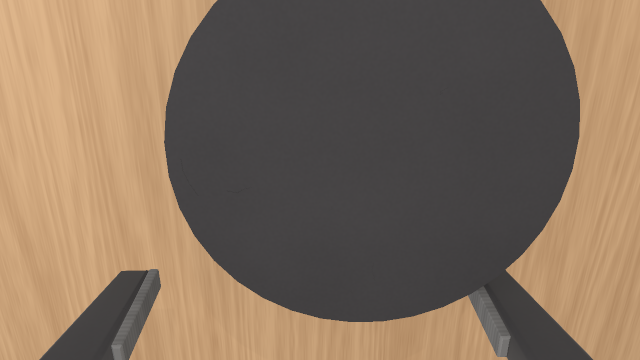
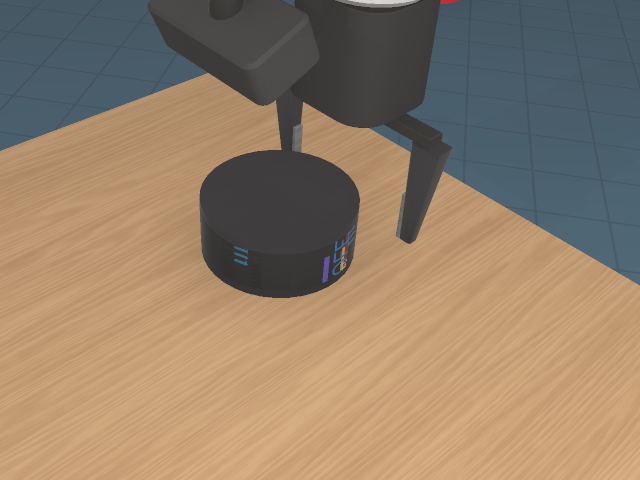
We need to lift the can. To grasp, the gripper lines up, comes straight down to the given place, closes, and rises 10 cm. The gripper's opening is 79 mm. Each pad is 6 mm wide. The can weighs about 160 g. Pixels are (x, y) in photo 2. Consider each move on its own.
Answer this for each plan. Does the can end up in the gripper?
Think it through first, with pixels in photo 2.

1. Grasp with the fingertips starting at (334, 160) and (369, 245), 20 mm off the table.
Way in: clear.
The fingers overlap it by 15 mm from their tips.
They only catch its edge, so the first finger pushes it aside.
Answer: No

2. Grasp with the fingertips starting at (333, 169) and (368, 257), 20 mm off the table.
Way in: clear.
The fingers overlap it by 15 mm from their tips.
They meet a corner or a slope.
That's too steep for friction to hold.
Answer: No
